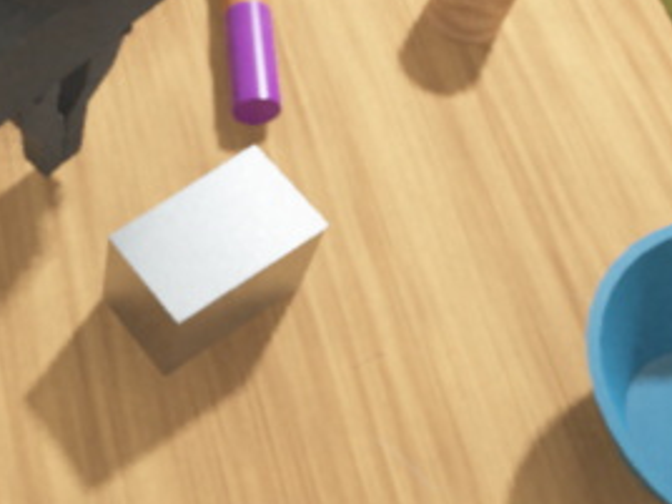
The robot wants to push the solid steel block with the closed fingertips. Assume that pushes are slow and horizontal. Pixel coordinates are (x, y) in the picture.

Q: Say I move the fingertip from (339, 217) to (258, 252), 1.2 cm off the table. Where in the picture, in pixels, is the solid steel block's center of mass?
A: (209, 262)

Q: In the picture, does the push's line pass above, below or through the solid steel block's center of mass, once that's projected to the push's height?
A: Through it

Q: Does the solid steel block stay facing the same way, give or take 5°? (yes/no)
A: yes
